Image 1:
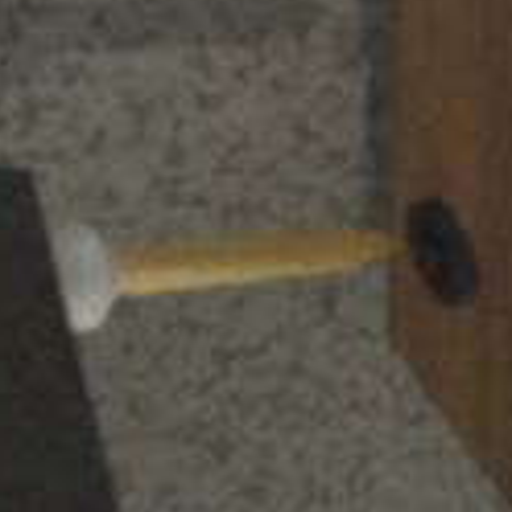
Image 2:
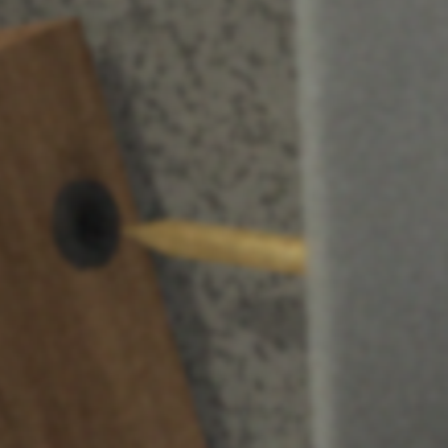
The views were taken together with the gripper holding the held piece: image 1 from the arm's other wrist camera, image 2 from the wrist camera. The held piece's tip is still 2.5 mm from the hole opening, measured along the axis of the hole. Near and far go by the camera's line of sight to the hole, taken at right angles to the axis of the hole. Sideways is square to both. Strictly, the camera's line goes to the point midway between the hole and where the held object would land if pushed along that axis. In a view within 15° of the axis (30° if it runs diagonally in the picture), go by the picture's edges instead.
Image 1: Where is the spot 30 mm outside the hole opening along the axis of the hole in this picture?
(137, 354)
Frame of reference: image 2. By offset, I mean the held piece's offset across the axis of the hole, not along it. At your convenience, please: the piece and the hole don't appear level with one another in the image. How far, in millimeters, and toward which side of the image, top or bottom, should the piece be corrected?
Toward the top, 1.1 mm
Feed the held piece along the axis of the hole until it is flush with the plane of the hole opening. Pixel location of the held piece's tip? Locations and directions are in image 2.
(105, 232)
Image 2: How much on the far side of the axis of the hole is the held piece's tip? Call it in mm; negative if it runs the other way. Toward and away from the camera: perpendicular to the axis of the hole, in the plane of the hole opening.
1.8
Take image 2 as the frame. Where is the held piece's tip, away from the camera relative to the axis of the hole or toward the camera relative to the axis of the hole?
Away
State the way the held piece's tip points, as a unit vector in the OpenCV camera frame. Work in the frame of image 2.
[-0.94, -0.11, 0.31]
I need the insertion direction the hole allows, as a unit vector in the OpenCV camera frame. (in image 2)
[-0.92, 0.11, 0.38]
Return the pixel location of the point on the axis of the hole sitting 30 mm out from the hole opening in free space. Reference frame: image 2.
(344, 195)
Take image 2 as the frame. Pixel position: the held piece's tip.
(124, 230)
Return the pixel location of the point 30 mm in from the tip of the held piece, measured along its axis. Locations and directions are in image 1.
(109, 272)
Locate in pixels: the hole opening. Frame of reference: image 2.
(94, 223)
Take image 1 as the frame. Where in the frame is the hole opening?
(432, 255)
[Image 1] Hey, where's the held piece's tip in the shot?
(402, 239)
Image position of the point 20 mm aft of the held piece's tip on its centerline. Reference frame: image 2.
(295, 254)
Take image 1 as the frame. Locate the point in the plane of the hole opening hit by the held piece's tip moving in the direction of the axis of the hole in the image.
(424, 232)
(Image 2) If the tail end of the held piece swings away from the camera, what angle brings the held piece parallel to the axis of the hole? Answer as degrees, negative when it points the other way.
-4
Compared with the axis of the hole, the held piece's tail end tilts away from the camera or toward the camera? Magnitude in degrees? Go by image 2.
Away, 4 deg
